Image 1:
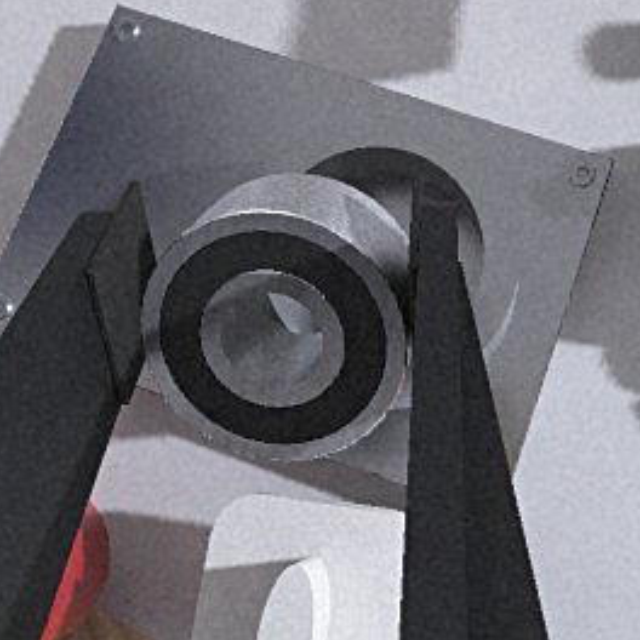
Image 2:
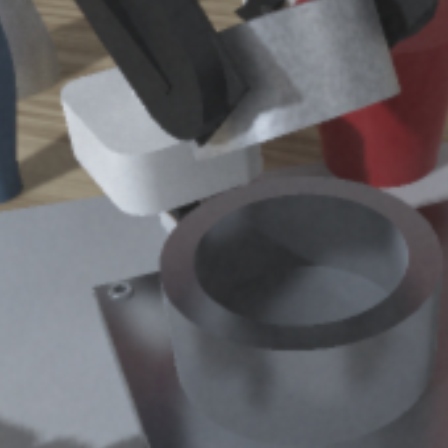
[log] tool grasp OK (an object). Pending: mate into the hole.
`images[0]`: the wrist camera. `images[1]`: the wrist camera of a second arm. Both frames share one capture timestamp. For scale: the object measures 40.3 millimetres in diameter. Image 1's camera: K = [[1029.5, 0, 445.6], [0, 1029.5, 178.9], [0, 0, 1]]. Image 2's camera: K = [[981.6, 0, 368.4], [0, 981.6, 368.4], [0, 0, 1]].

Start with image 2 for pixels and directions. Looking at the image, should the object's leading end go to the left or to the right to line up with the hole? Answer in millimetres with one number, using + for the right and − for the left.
-0.8
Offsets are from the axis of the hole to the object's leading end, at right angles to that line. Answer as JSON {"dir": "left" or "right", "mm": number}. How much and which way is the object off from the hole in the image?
{"dir": "right", "mm": 0.8}
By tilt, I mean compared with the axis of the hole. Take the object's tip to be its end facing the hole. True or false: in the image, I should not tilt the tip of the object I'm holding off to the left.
False
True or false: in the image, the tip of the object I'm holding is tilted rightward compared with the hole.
True
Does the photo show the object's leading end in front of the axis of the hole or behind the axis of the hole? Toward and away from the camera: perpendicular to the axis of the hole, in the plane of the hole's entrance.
behind
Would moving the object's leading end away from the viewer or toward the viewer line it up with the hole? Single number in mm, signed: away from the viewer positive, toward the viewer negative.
-13.6
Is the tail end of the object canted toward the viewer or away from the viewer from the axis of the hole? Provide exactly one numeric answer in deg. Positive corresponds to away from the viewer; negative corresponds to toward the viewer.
28
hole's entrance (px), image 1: (372, 252)
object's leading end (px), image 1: (302, 291)
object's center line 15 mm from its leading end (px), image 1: (278, 329)
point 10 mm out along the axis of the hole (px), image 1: (365, 241)
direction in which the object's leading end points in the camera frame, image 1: [0.11, -0.28, 0.95]
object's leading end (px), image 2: (298, 125)
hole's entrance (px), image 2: (301, 254)
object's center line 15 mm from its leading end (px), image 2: (271, 45)
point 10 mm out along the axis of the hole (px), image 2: (298, 211)
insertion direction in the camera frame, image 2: [0.00, 0.72, 0.69]
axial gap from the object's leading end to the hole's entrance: 19.8 mm
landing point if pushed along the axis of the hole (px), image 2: (303, 213)
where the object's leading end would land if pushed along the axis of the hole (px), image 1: (322, 308)
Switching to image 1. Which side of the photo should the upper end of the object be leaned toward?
The right.
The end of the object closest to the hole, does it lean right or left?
It leans right.
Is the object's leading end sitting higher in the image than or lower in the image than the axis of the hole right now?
lower
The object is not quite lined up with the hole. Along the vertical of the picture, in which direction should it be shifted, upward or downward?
Upward
